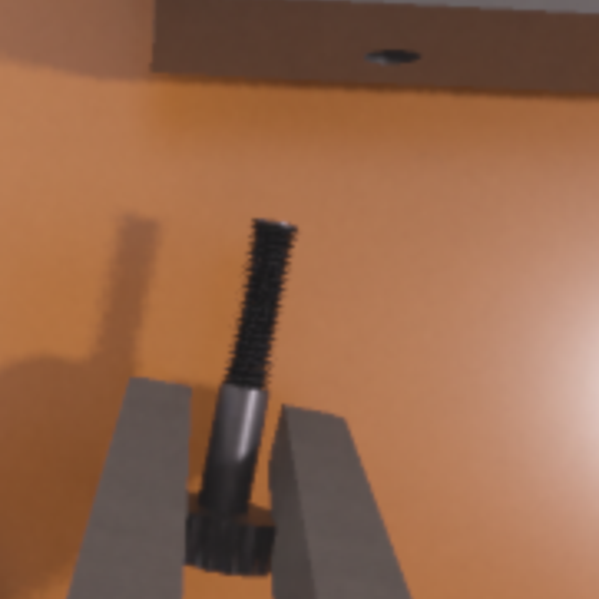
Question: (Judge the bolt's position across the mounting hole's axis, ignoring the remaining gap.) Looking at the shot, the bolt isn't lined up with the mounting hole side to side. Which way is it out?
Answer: Left
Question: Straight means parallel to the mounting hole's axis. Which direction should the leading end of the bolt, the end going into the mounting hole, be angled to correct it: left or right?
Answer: left
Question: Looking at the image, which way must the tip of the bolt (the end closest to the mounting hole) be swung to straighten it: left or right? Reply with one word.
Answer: left
